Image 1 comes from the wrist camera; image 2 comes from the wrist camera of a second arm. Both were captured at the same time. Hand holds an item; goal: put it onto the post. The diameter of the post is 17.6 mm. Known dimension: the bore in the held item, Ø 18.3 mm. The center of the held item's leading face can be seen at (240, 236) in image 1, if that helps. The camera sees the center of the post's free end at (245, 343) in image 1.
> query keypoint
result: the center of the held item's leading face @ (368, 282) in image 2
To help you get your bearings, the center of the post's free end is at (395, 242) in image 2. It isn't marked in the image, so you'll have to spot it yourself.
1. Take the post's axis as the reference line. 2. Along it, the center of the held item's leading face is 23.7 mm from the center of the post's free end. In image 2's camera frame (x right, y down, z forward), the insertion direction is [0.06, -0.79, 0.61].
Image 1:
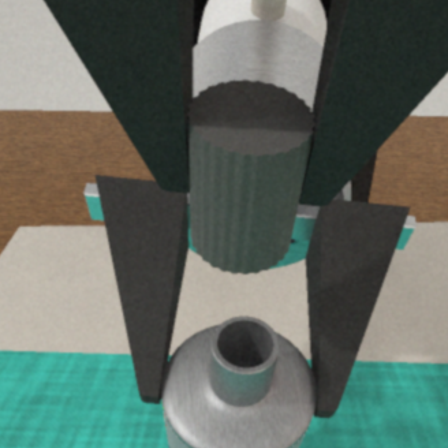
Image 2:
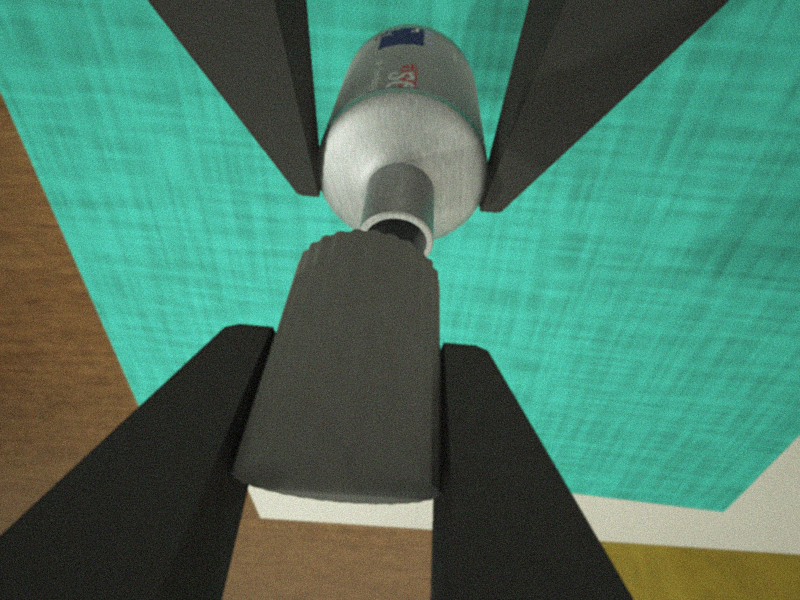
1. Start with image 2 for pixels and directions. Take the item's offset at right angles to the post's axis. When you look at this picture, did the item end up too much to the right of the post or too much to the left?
left
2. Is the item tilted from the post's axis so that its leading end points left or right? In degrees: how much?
0 degrees
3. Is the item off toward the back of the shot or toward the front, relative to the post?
Toward the front
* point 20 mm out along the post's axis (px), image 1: (252, 294)
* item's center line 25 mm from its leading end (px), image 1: (249, 138)
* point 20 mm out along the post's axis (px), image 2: (388, 313)
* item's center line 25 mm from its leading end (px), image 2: (345, 443)
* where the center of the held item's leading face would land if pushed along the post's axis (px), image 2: (382, 192)
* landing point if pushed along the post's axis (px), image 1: (235, 300)
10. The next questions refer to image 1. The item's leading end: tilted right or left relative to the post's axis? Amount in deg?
0 degrees
